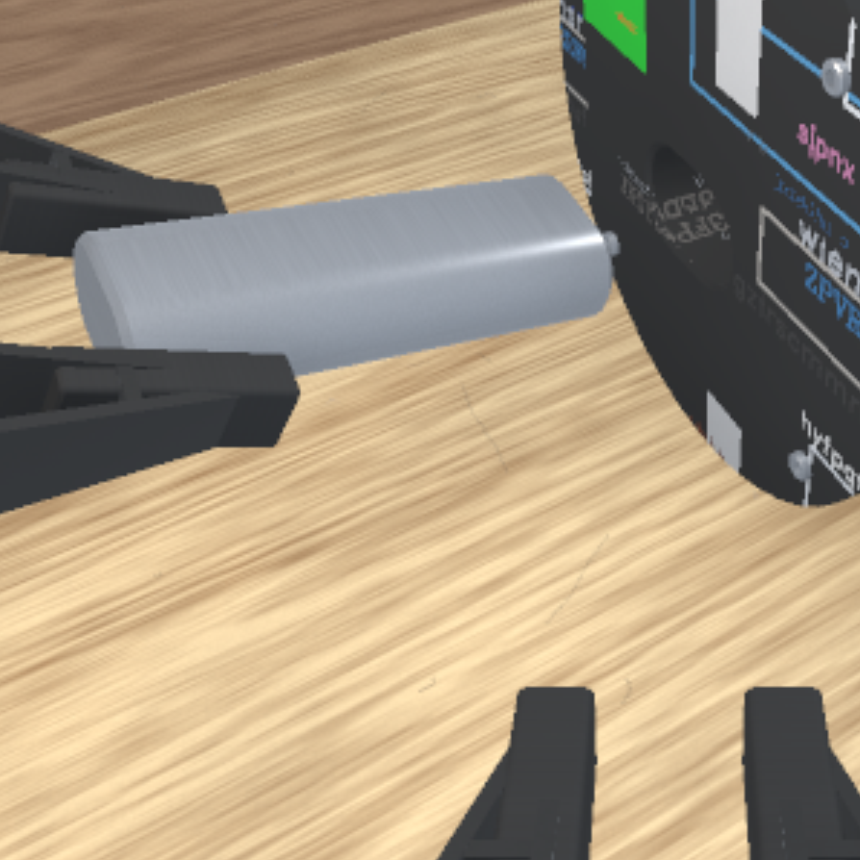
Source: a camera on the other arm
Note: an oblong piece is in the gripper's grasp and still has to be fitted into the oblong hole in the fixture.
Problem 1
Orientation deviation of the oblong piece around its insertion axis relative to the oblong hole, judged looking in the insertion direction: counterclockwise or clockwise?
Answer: clockwise
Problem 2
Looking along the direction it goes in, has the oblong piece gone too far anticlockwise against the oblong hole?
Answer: No
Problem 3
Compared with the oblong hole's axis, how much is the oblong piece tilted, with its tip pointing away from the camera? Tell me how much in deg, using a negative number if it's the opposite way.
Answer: 13
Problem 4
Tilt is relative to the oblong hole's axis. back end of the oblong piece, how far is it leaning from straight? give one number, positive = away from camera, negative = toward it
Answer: -13°
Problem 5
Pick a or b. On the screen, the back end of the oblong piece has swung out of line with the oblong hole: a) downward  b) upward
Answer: b
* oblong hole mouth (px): (686, 216)
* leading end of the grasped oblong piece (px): (572, 243)
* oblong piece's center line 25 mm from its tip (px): (443, 265)
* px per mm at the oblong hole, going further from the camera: 2.2
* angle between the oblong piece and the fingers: 14 degrees
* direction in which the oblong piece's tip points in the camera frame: [0.80, -0.17, 0.57]
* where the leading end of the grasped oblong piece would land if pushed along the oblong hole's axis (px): (686, 210)
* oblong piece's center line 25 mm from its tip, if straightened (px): (437, 283)
